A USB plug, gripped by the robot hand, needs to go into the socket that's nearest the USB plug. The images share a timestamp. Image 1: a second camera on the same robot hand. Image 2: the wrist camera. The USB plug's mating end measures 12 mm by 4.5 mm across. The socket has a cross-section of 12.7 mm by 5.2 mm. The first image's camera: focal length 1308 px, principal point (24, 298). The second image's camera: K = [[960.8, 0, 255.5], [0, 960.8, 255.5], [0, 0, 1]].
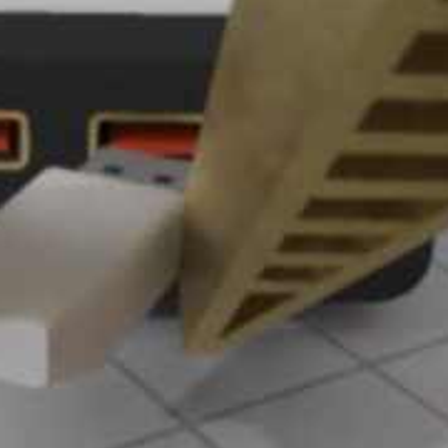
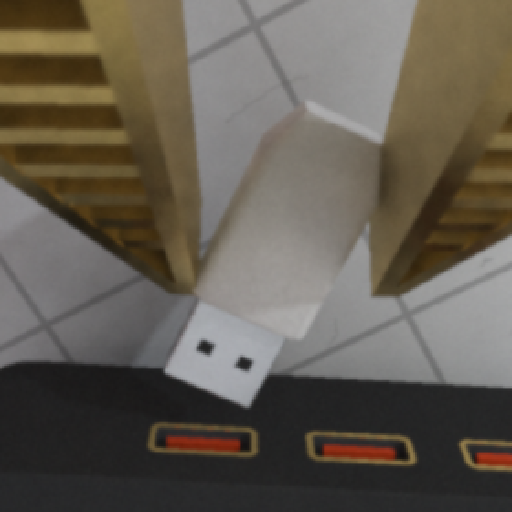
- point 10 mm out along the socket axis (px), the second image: (207, 373)

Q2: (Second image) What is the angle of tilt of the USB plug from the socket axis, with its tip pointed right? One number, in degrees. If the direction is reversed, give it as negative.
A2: -21.6

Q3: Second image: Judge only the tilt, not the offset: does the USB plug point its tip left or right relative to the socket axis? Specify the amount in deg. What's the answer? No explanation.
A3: left, 21.6°
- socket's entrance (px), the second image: (203, 439)

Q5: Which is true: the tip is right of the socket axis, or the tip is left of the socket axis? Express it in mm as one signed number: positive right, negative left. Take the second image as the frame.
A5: 0
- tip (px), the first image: (156, 175)
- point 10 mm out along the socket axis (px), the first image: (157, 180)
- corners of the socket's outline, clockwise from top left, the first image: (96, 119), (215, 121), (212, 166), (95, 164)
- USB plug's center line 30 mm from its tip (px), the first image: (33, 301)
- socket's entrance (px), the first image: (155, 143)
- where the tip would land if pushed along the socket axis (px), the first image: (155, 143)
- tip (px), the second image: (206, 382)
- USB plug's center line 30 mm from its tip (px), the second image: (312, 182)
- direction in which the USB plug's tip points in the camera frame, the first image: [0.43, -0.43, 0.80]
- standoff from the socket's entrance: 9 mm

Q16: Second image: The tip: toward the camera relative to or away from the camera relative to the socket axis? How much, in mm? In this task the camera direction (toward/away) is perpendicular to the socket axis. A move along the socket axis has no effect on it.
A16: 0 mm

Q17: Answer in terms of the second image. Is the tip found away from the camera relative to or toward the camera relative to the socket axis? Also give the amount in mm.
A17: 0 mm
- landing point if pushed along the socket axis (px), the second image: (203, 439)
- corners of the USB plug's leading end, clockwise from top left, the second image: (165, 356), (249, 391), (248, 409), (162, 373)

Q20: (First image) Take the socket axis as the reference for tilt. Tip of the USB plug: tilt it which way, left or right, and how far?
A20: 21.4° to the left
